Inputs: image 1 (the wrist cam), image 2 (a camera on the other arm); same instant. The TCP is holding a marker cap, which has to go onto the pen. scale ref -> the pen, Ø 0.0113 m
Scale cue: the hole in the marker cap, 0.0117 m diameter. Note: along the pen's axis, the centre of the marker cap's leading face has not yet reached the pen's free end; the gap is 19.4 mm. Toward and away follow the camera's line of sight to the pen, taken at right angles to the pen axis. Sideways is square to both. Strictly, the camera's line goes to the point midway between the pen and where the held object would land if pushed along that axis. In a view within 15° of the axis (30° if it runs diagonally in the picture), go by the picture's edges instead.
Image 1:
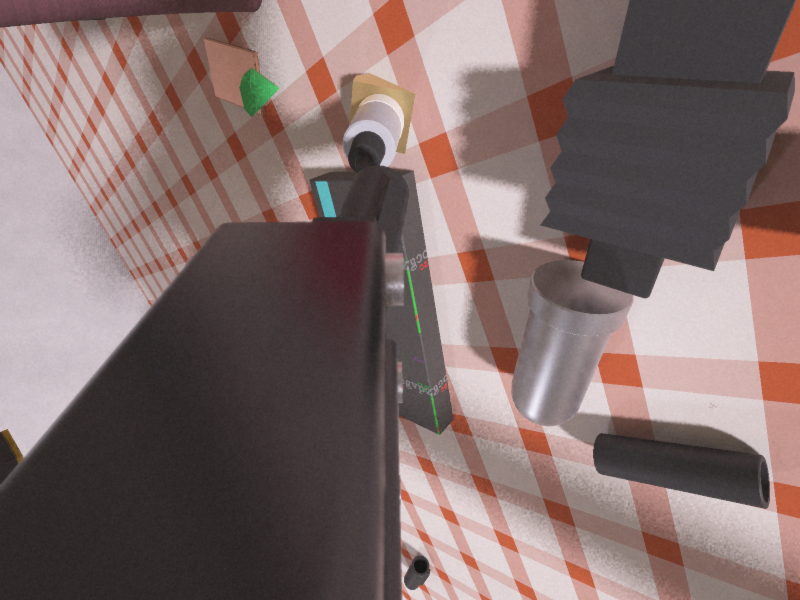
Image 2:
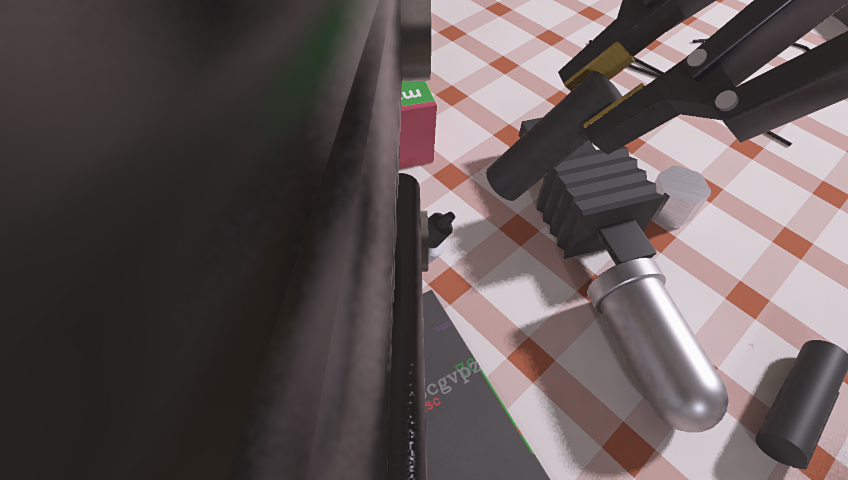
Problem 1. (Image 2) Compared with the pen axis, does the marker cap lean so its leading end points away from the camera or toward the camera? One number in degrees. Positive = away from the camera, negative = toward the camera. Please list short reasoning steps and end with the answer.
Leading end at (501, 183)
30 mm back along its center line: (564, 129)
If it were straight, that would be at (564, 129)
The difference has a component of 0.0 px away from the camera
At about 1.16 px/mm, that's 0.0 / 1.16 = 0.0 mm
Its tail end leans asin(0.0 / 30) = 0° that way
So: 0
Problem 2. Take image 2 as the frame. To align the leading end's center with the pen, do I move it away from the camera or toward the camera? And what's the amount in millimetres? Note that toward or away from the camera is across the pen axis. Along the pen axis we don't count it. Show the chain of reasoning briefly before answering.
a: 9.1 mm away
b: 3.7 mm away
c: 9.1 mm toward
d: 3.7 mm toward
Image 2: leading end at (501, 183), pen at (451, 215)
Image 1: leading end at (380, 192), pen at (360, 168)
Let g be the gap along the axis, d the offset away from image 2's camera, and s the offset downward in image 2
s ≈ 3.4 mm
In image 2 it looks 21.0 mm out along the axis: 0.81 g + 0.58 d - 0.01 s = 21.0
In image 1 it looks 3.3 mm out along the axis: 0.47 g - 0.79 d + 0.38 s = 3.3
Solving: g = 19.5 mm, d = 9.1 mm
So: c
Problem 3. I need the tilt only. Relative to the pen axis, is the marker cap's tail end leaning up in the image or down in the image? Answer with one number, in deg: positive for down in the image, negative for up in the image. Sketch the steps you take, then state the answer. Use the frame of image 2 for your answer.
Leading end at (501, 183)
30 mm back along its center line: (564, 129)
If it were straight, that would be at (564, 129)
The difference has a component of 0.0 px up in the image
At about 3.11 px/mm, that's 0.0 / 3.11 = 0.0 mm
Its tail end leans asin(0.0 / 30) = 0° that way
So: 0
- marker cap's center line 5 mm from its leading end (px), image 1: (377, 202)
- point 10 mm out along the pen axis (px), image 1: (354, 184)
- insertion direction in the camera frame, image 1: [0.11, -0.68, 0.72]
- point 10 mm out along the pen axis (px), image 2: (468, 200)
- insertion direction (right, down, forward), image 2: [-0.57, 0.51, 0.64]
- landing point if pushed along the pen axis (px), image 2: (467, 212)
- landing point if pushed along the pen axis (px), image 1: (389, 160)
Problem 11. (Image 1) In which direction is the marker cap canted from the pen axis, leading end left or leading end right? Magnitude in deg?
0°
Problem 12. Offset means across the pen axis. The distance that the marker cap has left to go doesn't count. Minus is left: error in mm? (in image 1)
7.3 mm
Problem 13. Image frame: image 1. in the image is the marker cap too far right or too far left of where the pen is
too far right
